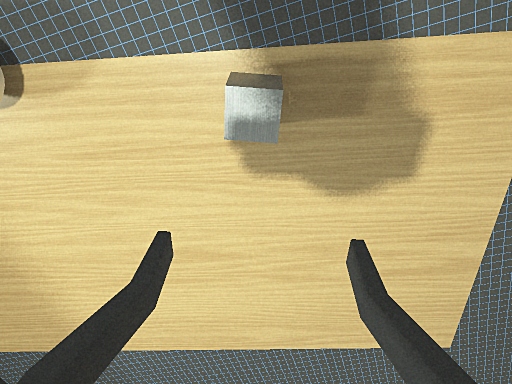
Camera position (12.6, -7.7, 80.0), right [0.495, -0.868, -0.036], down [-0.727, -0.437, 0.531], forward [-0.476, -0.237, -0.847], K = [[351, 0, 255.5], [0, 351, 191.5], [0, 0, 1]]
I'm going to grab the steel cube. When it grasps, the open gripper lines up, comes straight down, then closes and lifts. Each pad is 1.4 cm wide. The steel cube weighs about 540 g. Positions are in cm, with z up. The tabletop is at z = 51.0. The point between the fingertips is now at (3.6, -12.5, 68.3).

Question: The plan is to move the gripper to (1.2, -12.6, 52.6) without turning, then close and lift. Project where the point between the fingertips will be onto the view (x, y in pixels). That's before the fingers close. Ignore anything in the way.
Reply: (251, 143)

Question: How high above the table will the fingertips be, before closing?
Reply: 1.6 cm

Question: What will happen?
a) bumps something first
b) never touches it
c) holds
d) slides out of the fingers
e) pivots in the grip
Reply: b
